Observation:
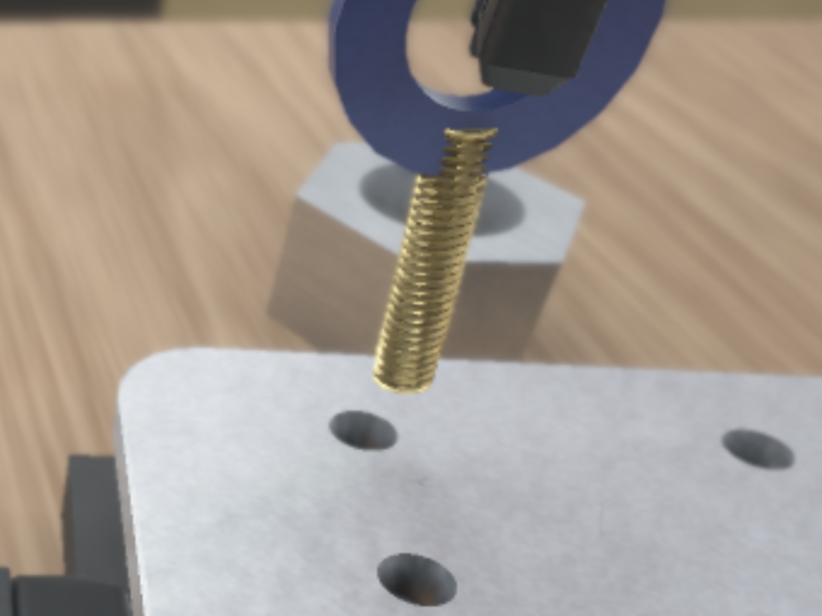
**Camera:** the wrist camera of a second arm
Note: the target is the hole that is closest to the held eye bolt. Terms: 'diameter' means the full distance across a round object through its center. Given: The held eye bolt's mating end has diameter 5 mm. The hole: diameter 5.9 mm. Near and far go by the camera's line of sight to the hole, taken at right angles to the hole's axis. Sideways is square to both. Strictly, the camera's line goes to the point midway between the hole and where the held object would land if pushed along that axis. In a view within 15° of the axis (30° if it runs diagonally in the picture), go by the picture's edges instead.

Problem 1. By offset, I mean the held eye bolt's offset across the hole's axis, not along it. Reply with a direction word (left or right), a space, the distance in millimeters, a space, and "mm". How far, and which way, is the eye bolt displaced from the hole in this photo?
right 2 mm
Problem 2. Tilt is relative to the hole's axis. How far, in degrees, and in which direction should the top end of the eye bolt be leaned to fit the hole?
5° to the right
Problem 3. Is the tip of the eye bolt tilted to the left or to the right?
The tip is tilted to the right.
